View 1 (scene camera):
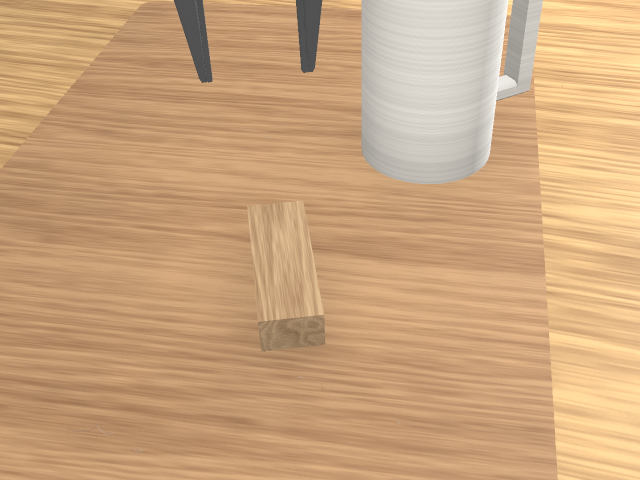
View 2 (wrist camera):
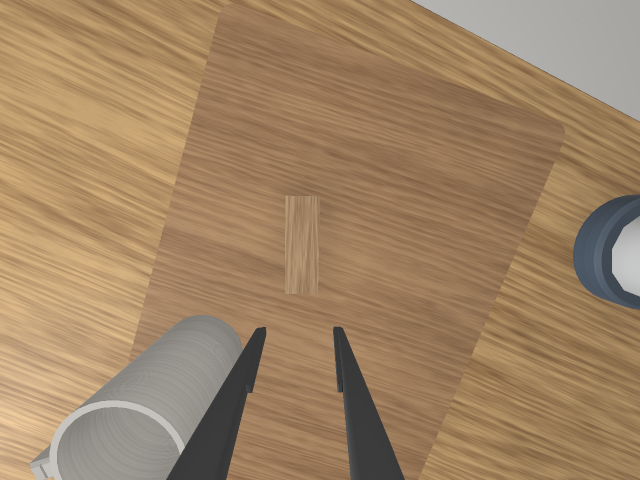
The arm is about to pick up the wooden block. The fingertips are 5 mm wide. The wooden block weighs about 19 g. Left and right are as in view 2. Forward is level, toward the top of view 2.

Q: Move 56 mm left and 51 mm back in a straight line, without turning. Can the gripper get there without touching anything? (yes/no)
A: no
